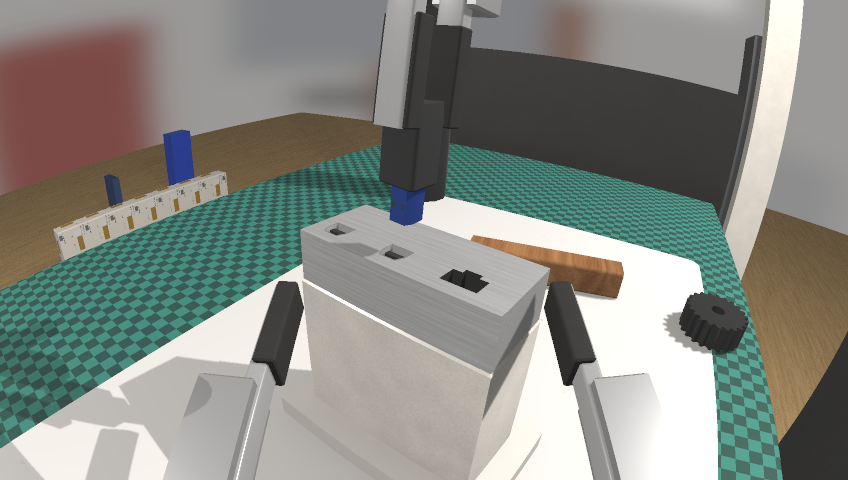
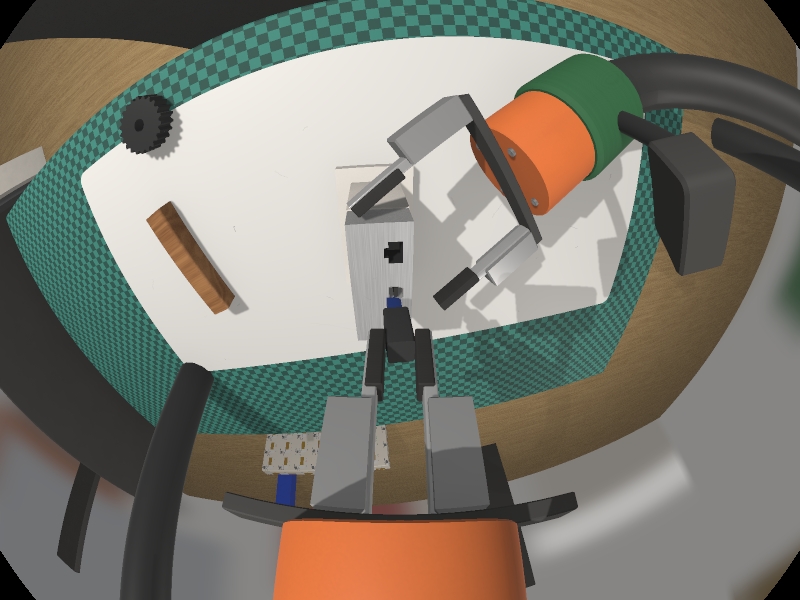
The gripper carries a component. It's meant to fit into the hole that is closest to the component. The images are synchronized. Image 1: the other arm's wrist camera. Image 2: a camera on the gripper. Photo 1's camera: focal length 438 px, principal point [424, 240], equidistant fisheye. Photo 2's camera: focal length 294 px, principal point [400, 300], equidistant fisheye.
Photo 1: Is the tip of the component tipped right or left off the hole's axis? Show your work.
Tip at [404, 219]
20 mm back along its center line: [410, 156]
If it were straight, that would be at [407, 155]
The difference has a component of 2.7 px right
At about 3.51 px/mm, that's 2.7 / 3.51 = 0.8 mm
Its tail end leans asin(0.8 / 20) = 2° that way, so its tip points left
So: left
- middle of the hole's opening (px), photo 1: [394, 252]
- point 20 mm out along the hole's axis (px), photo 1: [397, 191]
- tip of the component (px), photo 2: [393, 303]
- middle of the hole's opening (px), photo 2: [396, 293]
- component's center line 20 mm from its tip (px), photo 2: [397, 327]
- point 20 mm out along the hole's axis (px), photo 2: [399, 316]
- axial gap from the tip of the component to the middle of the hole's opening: 10.7 mm
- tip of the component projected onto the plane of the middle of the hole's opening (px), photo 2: [391, 291]
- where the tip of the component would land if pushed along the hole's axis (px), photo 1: [402, 251]
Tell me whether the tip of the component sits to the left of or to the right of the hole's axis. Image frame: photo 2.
left
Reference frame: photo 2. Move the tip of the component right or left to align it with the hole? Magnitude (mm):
right, 2.1 mm
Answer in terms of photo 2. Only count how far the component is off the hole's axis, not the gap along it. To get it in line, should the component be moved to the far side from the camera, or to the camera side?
To the far side from the camera, 1.6 mm.
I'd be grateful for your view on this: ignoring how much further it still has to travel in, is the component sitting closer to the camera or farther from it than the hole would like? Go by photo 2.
closer
